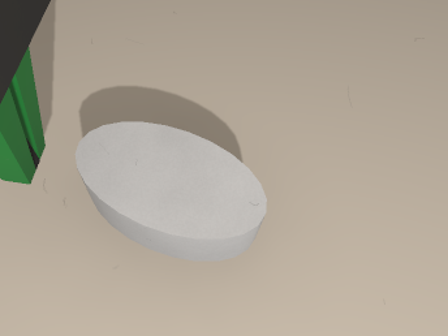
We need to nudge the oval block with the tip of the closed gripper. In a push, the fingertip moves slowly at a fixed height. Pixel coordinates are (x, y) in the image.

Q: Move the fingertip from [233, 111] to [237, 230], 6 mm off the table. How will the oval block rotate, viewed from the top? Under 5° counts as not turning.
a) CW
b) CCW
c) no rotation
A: a
